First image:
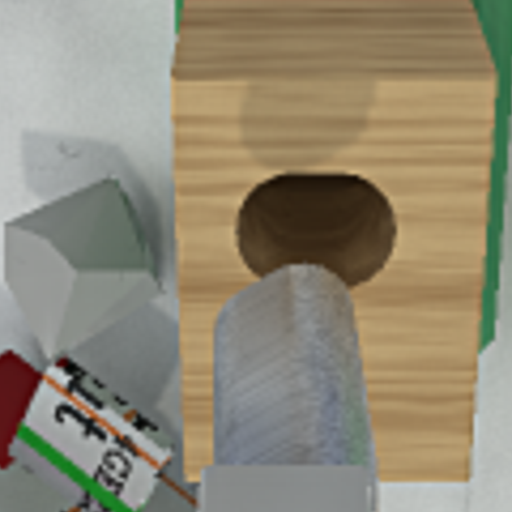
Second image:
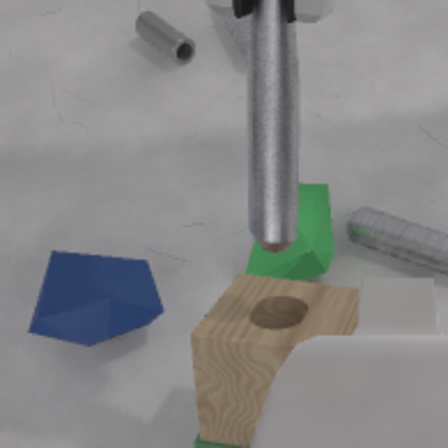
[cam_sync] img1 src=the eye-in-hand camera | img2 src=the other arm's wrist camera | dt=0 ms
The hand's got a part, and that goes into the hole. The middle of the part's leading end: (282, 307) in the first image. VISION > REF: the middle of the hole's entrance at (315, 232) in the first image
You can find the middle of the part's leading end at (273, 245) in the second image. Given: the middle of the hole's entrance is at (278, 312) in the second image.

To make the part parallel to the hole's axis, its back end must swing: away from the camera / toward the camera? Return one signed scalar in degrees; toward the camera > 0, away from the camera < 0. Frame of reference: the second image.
1.5
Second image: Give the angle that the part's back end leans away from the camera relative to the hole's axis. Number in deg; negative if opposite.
1.5
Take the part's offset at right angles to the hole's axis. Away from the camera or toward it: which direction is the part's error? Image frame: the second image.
Toward the camera.
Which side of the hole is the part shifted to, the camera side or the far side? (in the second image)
The camera side, 3.9 mm.
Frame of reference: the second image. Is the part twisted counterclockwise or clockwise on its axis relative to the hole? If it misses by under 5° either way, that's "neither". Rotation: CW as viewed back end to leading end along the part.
counterclockwise
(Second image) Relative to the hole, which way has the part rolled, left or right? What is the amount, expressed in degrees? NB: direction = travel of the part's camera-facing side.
right, 31.5°
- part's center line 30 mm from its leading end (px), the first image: (292, 437)
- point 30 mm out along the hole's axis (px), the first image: (320, 335)
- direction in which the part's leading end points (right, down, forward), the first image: [-0.03, -0.56, 0.83]
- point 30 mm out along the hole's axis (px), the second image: (276, 211)
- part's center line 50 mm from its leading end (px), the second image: (273, 42)
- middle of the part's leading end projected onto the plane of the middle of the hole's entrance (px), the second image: (274, 318)
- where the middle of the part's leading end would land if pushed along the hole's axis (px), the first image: (282, 233)
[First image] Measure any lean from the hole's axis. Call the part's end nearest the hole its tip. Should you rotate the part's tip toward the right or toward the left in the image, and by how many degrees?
Toward the right, 1.8°
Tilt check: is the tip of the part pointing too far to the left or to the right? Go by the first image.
left
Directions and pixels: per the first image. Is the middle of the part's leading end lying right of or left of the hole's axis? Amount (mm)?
left, 4.1 mm
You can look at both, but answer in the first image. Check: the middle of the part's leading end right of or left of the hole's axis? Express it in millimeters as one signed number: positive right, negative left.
-4.1
